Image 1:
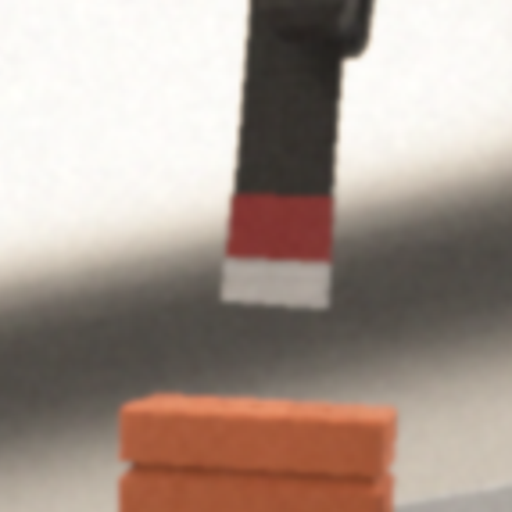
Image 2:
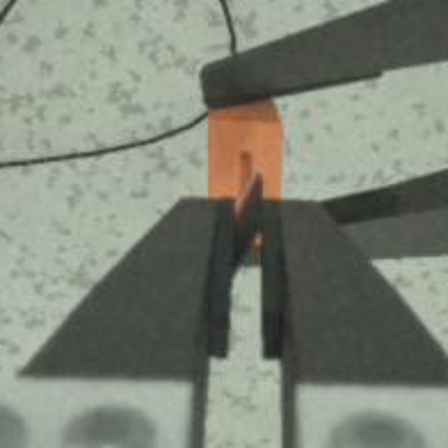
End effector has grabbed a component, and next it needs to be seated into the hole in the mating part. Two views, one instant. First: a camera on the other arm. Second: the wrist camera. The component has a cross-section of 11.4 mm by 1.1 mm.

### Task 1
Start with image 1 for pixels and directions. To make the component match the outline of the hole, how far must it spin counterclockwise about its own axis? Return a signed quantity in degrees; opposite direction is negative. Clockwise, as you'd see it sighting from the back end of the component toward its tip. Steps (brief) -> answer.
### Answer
Across its tip, its midline runs from (225,300) to (323,307)
Matched to the hole, that would run from (213,299) to (333,309)
So it's rolled about 28° clockwise
So: 28
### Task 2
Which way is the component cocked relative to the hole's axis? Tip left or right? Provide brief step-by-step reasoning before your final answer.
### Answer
Tip at (273,304)
20 mm back along its center line: (290,88)
If it were straight, that would be at (280,87)
The difference has a component of 10.3 px right
At about 10.81 px/mm, that's 10.3 / 10.81 = 1.0 mm
Its back end leans asin(1.0 / 20) = 3° that way, so its tip points left
So: left
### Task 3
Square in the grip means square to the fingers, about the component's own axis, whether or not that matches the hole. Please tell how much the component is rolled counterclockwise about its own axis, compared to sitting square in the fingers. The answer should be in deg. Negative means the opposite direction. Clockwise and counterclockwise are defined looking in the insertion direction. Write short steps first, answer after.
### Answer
Across its tip, its midline runs from (225,300) to (323,307)
Square in the fingers, that would run from (213,299) to (333,308)
So it's rolled about 27° clockwise
So: -27
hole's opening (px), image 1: (263,406)
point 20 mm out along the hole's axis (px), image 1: (270,191)
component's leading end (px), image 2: (244,195)
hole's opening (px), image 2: (244,184)
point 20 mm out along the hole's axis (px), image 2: (247,216)
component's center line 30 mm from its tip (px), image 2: (242,244)
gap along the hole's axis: 9.6 mm
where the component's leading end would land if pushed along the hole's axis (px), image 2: (243,181)
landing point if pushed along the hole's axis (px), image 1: (269,406)
